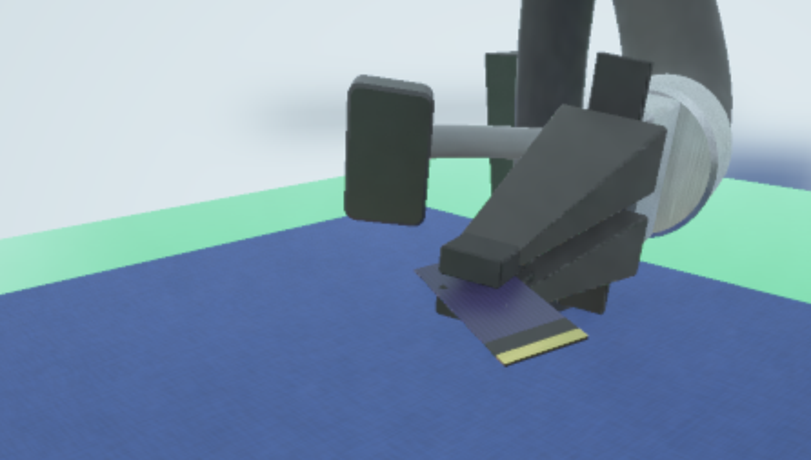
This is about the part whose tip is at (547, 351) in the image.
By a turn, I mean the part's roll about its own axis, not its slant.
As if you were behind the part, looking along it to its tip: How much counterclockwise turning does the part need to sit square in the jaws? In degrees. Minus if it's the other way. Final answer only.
12.7
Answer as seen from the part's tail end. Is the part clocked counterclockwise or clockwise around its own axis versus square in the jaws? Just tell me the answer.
clockwise
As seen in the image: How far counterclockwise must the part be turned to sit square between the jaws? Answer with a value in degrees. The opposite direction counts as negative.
-12.7
